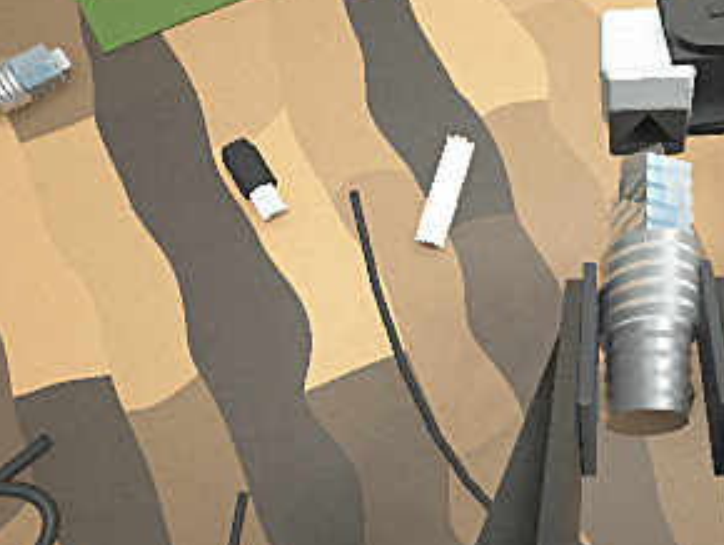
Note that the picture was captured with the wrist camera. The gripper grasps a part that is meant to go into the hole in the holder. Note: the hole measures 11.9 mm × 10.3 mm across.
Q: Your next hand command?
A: Swing the part's rear end 2° to the right and 3° away from the viewer, pivoting on its leading end. Twist it 23° anticlockwise, as seen from its rear end. Move the part 1.9 mm away from the viewer. Then guide it straight in.
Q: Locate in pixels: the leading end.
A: [649, 157]
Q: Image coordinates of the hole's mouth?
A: [647, 133]
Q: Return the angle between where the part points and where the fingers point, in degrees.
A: 28°
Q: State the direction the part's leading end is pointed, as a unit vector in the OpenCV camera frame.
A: [0.05, -0.88, 0.46]
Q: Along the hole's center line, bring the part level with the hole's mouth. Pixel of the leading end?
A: [648, 128]
